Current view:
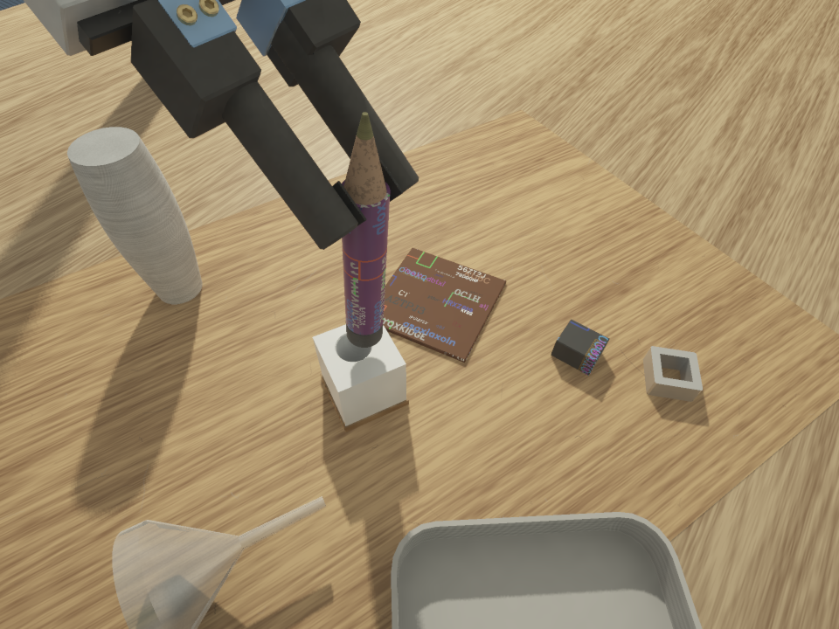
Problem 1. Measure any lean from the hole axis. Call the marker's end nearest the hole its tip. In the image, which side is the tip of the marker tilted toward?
Left

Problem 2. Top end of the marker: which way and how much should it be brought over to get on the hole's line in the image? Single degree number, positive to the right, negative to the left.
-4°

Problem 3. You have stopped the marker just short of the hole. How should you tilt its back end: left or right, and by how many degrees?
Left, 4°

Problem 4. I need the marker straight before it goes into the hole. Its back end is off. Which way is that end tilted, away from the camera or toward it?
Toward the camera.

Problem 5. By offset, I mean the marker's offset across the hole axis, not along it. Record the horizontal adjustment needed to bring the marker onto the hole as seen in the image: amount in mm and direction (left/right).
6.6 mm left

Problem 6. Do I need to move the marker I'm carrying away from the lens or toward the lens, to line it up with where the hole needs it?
I need to move it away from the lens.

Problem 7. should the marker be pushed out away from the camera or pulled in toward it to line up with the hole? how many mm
pushed out away from the camera, 1.4 mm
